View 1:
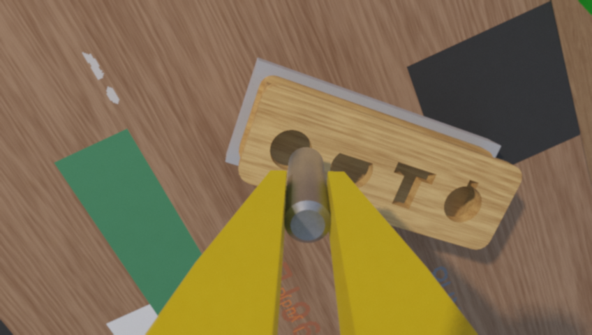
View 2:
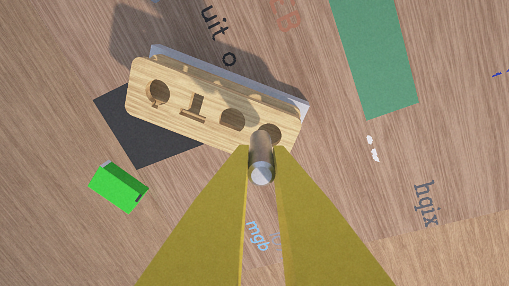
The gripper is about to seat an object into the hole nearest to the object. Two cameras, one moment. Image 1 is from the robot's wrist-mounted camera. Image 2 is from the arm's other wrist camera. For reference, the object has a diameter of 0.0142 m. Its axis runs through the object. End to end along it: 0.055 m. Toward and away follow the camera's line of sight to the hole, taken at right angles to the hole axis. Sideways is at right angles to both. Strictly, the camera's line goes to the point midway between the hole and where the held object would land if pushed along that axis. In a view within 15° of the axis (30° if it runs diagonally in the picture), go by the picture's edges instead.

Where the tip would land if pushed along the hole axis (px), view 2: [262, 132]
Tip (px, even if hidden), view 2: [260, 138]
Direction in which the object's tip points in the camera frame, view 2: [0.01, -0.35, 0.94]
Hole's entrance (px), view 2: [268, 135]
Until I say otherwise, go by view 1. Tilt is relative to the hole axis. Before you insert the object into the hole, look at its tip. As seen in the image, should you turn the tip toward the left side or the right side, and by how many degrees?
The left side, 7 degrees
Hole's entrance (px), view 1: [291, 150]
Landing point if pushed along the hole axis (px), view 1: [302, 153]
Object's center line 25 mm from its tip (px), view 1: [306, 185]
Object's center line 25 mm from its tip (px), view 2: [260, 152]
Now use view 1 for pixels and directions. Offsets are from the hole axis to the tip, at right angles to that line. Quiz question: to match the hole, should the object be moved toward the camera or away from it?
Toward it
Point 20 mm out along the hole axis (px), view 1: [296, 165]
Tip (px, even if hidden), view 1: [305, 162]
